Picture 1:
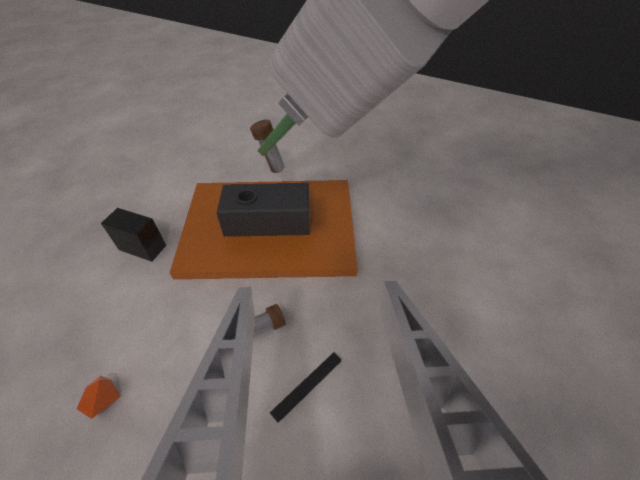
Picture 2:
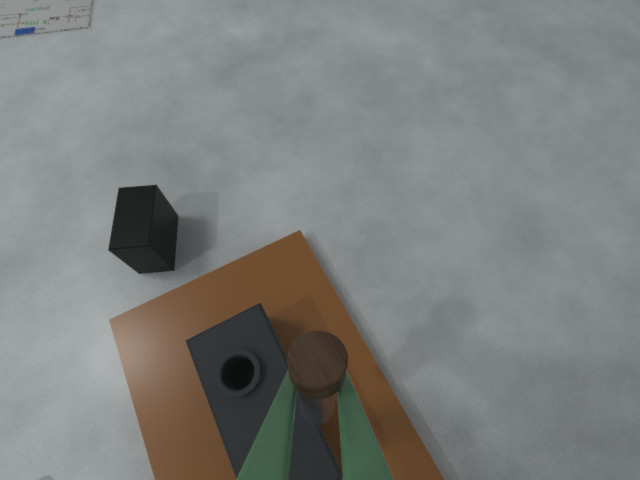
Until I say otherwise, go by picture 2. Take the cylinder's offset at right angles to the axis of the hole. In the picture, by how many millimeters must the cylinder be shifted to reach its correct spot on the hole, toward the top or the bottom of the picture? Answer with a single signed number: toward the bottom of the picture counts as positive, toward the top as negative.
-12.1 mm
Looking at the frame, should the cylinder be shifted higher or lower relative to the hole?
Higher
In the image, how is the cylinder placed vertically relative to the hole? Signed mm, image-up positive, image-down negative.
-12.1 mm
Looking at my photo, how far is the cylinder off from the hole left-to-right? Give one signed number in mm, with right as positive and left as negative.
+30.7 mm
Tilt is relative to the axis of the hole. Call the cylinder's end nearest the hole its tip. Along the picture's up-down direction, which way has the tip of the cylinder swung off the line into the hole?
Downward
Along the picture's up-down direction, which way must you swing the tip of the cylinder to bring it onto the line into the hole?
Upward
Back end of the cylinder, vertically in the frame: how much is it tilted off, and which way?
17.7°, up
